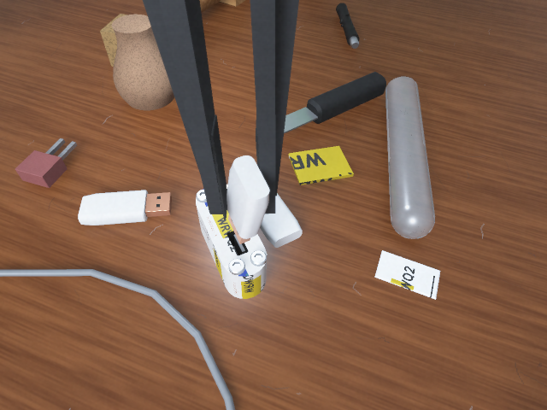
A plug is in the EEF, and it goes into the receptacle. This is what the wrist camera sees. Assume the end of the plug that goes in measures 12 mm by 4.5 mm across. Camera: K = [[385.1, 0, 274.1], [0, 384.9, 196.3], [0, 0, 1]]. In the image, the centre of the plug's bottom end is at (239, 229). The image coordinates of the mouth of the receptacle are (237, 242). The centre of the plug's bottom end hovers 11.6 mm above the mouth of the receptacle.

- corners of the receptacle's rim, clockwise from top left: (226, 233), (237, 229), (248, 251), (237, 256)
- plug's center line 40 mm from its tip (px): (250, 181)
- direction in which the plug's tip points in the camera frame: [-0.17, 0.44, 0.88]
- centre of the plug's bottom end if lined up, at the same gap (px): (236, 226)
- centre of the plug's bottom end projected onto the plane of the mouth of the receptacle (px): (240, 245)
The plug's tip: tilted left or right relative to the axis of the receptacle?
left
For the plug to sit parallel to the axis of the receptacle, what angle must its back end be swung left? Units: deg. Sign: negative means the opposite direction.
6.2
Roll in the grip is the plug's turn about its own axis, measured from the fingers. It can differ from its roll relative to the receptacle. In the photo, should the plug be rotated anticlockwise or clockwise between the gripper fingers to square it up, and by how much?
It should be rotated 25.9° clockwise between the fingers.
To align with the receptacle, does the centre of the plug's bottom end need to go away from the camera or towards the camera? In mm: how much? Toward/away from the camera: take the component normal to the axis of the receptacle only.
away, 1.6 mm
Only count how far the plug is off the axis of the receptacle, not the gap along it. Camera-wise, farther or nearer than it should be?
Nearer
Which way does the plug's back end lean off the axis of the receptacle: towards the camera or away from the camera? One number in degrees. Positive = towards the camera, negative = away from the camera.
14.0
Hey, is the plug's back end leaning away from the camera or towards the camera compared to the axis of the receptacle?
towards
